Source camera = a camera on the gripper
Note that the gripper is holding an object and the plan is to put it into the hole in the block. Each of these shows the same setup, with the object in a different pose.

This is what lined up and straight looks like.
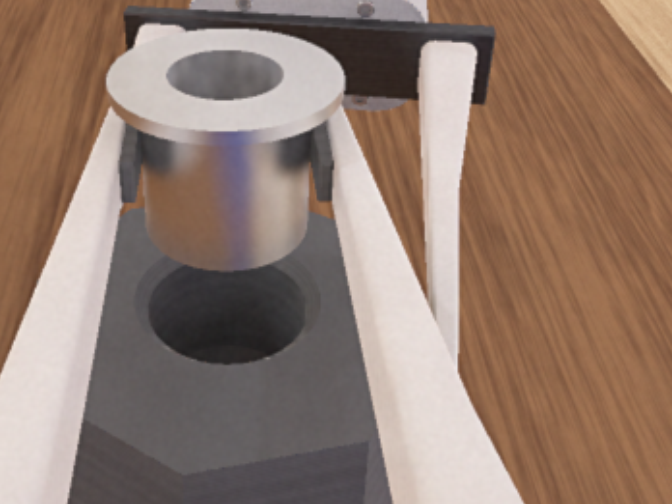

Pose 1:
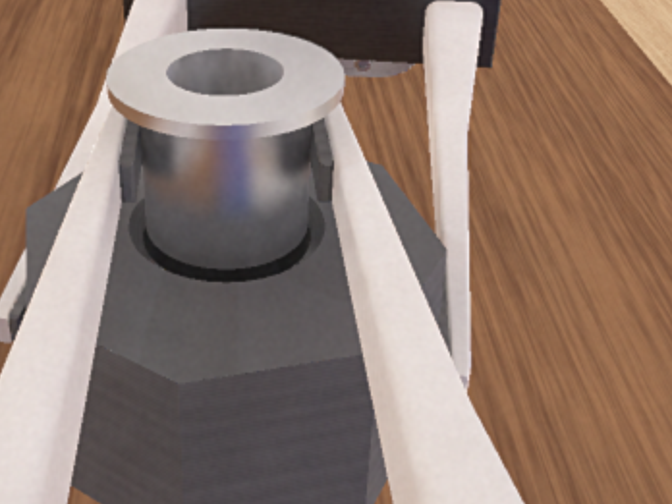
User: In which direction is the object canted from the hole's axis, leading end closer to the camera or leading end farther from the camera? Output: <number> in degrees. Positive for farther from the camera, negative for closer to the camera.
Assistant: 0
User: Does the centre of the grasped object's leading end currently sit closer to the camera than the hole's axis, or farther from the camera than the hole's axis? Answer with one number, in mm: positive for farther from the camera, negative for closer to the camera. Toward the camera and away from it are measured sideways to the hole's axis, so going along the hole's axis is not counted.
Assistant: 0

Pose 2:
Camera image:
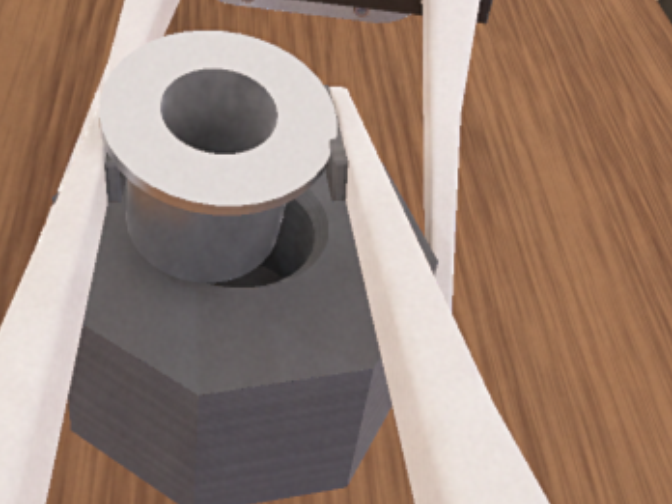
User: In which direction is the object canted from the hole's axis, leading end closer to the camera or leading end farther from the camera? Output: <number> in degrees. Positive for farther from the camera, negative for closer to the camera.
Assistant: 10
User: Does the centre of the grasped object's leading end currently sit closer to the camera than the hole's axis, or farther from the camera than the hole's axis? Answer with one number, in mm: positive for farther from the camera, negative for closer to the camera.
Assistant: -3
